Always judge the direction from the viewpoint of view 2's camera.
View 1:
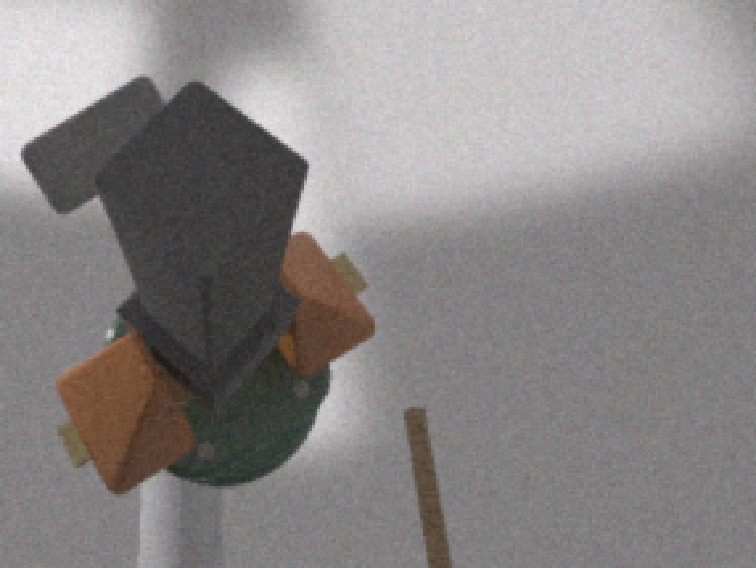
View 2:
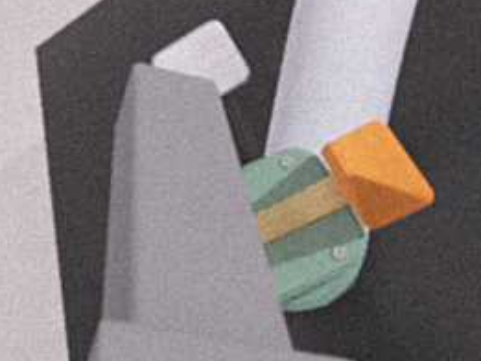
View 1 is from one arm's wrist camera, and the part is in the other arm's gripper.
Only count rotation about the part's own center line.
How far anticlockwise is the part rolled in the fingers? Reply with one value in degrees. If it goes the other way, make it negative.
-16.5
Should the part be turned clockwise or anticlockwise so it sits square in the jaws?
anticlockwise
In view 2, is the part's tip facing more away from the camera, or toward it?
away
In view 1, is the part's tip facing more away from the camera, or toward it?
toward
